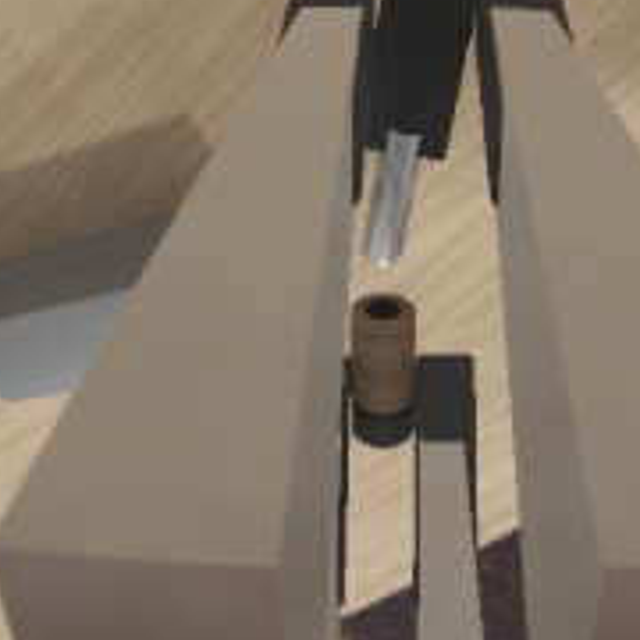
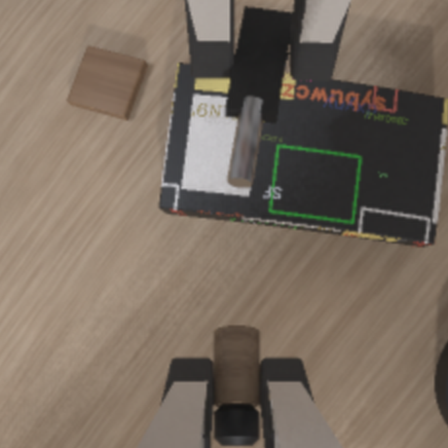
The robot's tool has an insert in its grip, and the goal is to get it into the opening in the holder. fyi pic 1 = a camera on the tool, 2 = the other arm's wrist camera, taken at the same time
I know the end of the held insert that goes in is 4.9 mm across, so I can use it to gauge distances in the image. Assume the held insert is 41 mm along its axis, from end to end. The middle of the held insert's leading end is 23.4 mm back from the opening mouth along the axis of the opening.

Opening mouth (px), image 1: [382, 309]
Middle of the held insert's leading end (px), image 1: [381, 253]
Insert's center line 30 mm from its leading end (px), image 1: [423, 27]
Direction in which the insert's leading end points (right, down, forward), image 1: [-0.17, 0.91, 0.38]
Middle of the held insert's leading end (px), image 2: [239, 183]
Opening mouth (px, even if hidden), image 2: [236, 330]
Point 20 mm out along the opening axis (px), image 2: [236, 239]
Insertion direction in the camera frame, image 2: [0.00, 0.99, -0.13]
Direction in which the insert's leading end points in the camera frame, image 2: [-0.15, 0.98, -0.12]
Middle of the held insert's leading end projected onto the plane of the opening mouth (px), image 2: [239, 303]
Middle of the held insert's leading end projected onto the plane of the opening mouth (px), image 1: [381, 404]
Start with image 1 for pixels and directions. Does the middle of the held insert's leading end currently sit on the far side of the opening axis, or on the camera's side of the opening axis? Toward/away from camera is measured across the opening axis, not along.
Camera's side
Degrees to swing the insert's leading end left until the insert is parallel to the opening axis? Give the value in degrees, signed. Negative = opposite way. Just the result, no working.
-8.9
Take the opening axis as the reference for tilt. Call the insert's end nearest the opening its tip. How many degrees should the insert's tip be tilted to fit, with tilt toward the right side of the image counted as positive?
8.9°
